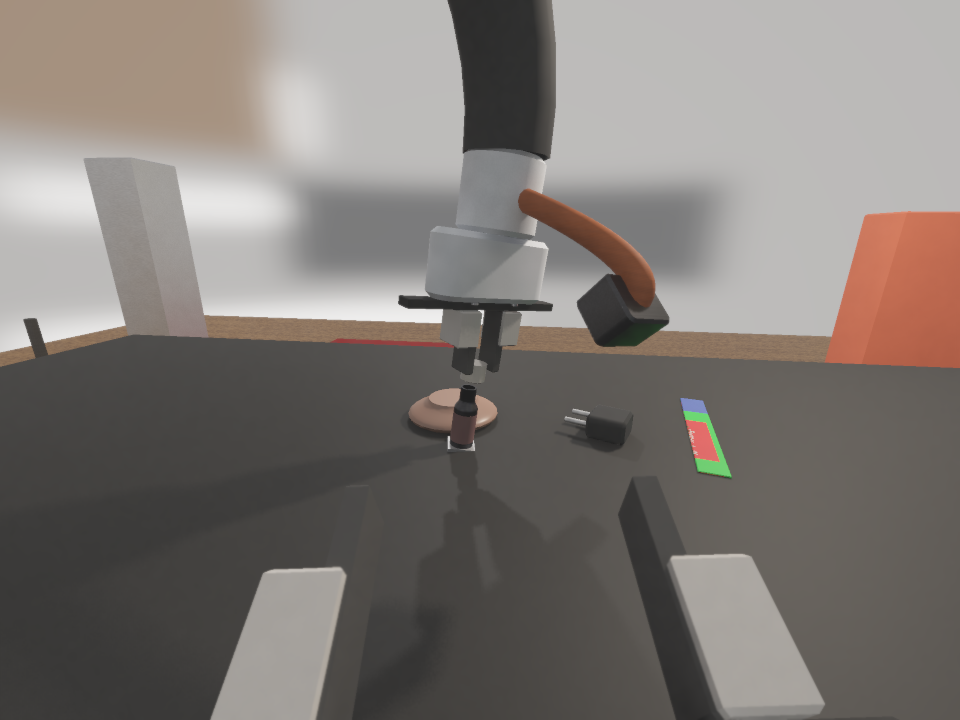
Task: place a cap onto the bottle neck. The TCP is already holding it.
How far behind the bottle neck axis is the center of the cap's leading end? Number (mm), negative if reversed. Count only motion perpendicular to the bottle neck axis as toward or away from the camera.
-2.5
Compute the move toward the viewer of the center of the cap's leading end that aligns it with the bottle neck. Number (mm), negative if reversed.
-2.5
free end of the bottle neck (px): (468, 387)
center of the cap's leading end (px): (472, 379)
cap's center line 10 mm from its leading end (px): (474, 366)
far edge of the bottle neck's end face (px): (469, 384)
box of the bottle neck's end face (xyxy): [461, 384, 476, 390]
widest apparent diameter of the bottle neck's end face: 16 px
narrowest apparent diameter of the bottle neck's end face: 5 px
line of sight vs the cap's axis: 73°
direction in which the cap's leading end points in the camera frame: [-0.16, 0.95, 0.26]
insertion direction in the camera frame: [-0.14, 0.95, 0.29]
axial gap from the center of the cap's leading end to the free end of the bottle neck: 7.1 mm
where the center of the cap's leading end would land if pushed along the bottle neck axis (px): (471, 388)
